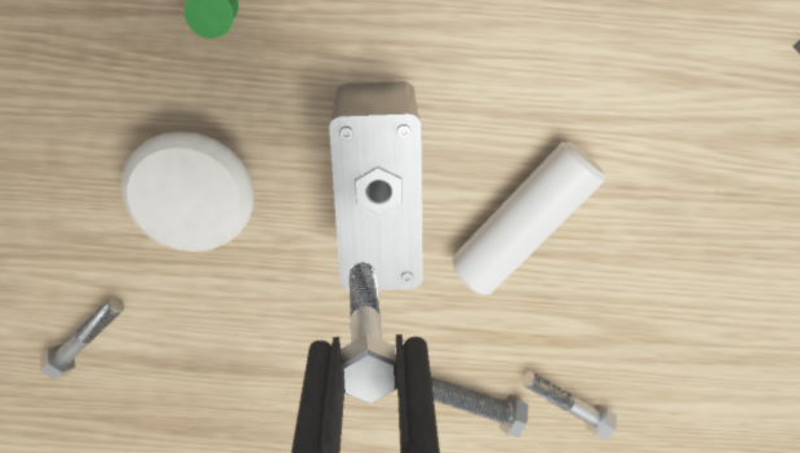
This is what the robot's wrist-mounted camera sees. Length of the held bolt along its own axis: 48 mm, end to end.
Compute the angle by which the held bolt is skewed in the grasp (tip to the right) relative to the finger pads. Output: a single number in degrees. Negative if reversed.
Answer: -3

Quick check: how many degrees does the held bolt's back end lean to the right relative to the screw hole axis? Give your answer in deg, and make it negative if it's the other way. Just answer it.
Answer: 3

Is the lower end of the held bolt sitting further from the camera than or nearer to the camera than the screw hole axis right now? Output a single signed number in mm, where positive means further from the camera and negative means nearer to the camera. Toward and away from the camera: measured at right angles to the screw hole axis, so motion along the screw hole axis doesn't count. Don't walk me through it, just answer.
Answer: 8.7

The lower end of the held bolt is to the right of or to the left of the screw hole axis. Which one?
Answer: left

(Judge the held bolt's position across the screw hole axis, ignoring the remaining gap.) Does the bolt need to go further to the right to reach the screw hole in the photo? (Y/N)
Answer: Y

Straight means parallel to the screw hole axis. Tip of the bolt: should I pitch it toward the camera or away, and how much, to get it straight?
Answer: Toward, 5°

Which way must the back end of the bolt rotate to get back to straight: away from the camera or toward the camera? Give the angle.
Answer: Away from the camera, 5°

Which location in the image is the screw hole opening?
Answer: (379, 192)

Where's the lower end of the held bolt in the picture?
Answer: (362, 273)

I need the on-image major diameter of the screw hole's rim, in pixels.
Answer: 25

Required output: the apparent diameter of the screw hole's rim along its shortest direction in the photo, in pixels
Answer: 22

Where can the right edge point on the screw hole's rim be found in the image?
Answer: (391, 192)

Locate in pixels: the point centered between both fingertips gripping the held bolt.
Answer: (369, 365)

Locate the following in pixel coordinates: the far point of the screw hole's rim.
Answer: (378, 203)

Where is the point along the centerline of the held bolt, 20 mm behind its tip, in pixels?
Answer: (364, 310)

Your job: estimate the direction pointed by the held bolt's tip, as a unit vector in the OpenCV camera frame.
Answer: [-0.05, -0.31, 0.95]

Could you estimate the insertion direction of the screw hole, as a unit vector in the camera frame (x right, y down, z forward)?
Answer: [0.01, -0.40, 0.92]

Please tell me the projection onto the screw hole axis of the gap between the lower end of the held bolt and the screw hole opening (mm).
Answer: 35.4

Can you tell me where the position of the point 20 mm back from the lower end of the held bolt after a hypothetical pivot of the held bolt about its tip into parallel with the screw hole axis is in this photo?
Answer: (360, 317)

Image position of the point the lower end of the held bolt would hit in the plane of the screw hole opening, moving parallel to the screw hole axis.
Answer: (364, 214)
